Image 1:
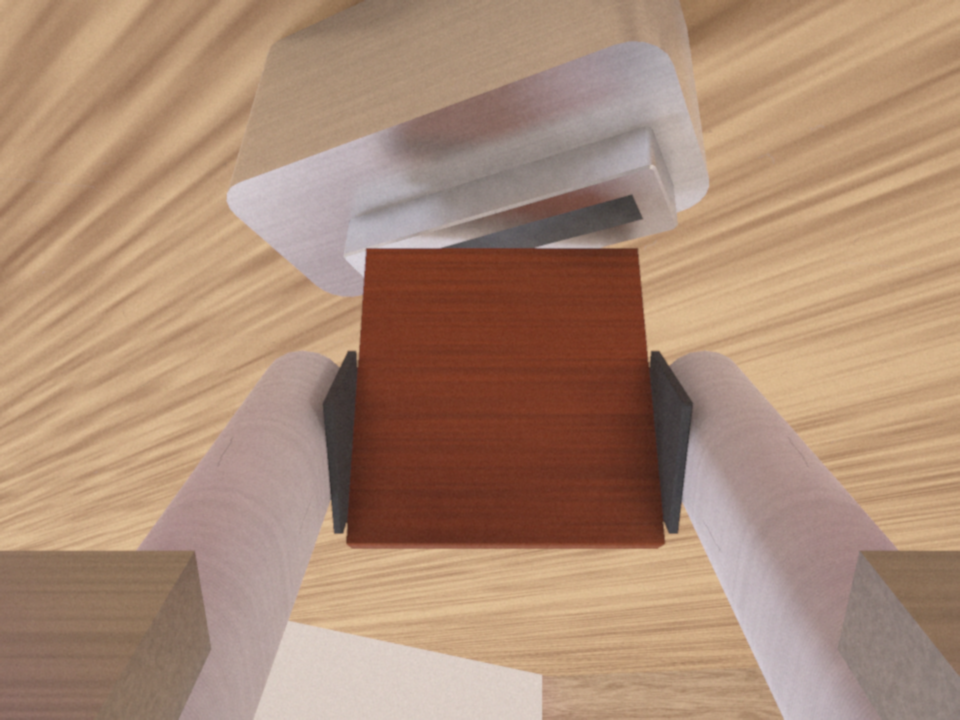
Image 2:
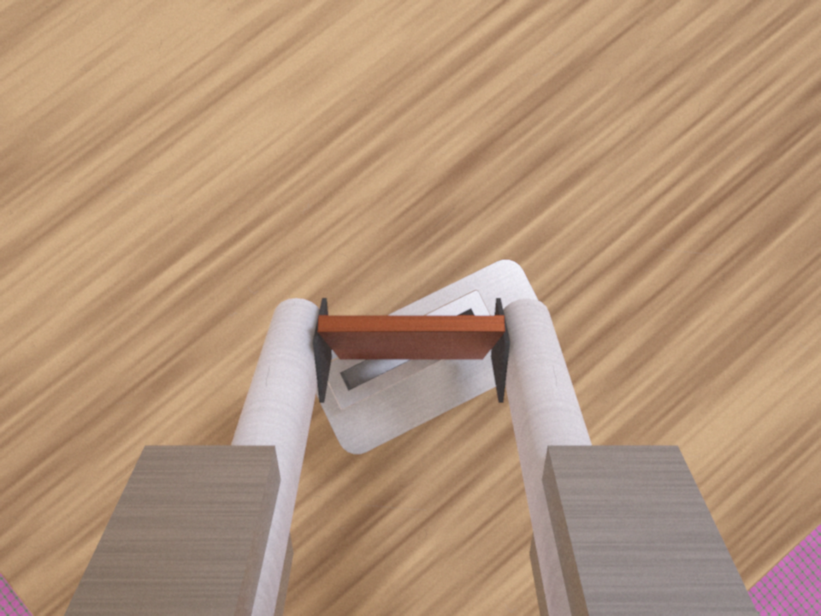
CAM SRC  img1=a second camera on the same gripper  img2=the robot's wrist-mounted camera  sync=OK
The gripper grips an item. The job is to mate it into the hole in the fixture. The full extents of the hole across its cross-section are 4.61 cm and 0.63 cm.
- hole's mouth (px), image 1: [502, 243]
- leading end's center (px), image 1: [501, 253]
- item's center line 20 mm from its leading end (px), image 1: [503, 367]
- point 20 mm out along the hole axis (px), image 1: [498, 346]
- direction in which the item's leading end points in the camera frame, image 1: [0.00, -0.93, 0.38]
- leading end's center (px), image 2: [411, 353]
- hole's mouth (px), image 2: [410, 348]
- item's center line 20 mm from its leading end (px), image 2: [411, 342]
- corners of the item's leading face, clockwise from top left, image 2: [340, 346], [482, 346], [482, 359], [339, 359]
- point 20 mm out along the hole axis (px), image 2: [413, 347]
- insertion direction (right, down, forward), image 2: [-0.05, 0.09, 0.99]
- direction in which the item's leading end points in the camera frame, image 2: [0.00, 0.23, 0.97]
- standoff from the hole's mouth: 3.2 mm
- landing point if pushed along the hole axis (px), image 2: [410, 353]
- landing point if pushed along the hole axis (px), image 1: [502, 238]
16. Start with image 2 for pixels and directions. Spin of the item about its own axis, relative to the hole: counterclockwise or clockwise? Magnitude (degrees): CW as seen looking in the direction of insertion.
26° clockwise
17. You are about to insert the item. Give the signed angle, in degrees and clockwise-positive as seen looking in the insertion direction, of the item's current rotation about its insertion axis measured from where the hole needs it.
+26°
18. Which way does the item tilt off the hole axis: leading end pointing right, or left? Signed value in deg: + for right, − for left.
3
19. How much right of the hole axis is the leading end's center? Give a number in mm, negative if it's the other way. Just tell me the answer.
0.1
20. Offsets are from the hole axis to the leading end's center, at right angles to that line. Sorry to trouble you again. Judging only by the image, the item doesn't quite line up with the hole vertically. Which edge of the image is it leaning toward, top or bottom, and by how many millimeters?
Bottom, 1.4 mm
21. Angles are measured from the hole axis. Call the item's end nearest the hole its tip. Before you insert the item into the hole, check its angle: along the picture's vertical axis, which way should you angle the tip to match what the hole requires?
Up
